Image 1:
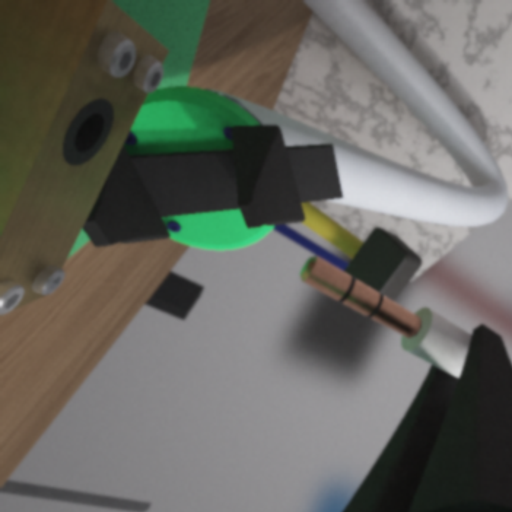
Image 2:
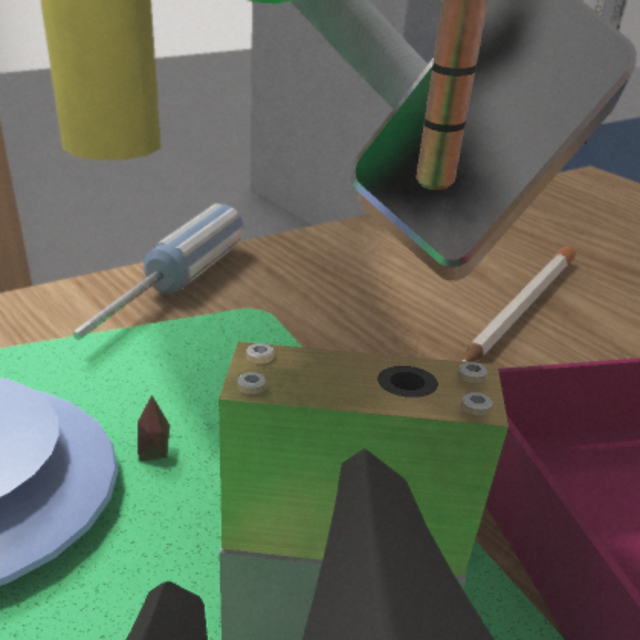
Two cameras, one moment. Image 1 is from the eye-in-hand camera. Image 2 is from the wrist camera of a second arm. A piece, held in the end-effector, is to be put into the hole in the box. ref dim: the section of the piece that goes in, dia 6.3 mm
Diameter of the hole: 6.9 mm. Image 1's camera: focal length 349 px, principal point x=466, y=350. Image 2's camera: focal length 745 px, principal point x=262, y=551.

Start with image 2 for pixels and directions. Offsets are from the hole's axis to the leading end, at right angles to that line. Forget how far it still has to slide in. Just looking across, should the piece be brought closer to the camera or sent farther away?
closer
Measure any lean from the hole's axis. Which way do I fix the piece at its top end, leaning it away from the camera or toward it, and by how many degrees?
Away from the camera, 4°
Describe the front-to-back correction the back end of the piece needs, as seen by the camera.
Leaning away from the camera
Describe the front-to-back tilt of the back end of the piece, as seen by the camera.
Leaning toward the camera
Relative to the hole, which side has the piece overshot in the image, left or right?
Left
